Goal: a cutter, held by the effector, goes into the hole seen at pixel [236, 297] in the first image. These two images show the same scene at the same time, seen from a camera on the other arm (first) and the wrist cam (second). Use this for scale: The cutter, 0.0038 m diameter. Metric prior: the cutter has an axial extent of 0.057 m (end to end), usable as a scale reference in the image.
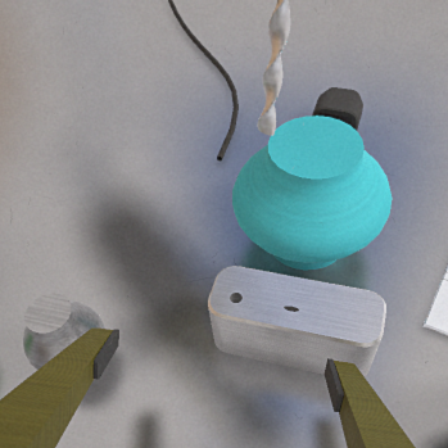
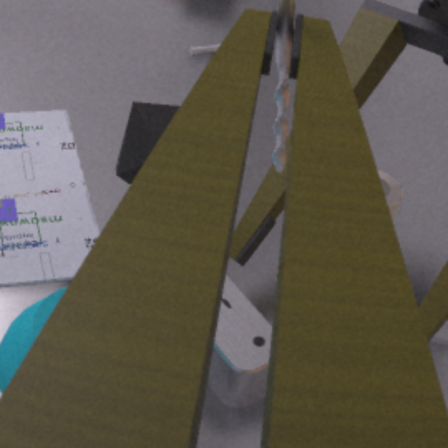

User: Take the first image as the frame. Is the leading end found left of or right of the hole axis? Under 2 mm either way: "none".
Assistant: right
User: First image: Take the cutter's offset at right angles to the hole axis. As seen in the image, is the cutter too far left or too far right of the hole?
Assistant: Too far right
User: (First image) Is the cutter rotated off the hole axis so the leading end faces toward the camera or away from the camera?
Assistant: toward
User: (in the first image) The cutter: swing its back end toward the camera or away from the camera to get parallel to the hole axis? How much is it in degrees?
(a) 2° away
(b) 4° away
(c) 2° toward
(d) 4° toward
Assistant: d
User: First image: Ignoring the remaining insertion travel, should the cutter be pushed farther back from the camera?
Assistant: Yes.
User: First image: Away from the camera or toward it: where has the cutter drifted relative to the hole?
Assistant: Toward it
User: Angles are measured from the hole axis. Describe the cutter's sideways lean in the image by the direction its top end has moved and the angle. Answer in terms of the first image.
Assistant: Right, 7°
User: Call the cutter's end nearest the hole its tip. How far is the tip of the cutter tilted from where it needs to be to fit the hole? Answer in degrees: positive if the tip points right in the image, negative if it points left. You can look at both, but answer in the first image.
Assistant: -7°
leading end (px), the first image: [265, 131]
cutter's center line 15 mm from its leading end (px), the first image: [275, 58]
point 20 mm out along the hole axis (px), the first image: [232, 258]
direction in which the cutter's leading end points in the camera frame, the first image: [-0.06, 0.60, 0.80]
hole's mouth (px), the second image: [259, 341]
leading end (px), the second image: [278, 168]
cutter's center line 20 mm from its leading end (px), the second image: [281, 104]
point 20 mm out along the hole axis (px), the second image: [269, 304]
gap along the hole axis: 65.8 mm
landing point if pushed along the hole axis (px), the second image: [243, 317]
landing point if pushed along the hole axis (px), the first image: [266, 307]
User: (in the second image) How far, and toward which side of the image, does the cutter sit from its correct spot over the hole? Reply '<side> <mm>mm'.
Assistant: left 6.5mm
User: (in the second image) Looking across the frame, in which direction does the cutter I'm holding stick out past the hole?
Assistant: To the left.
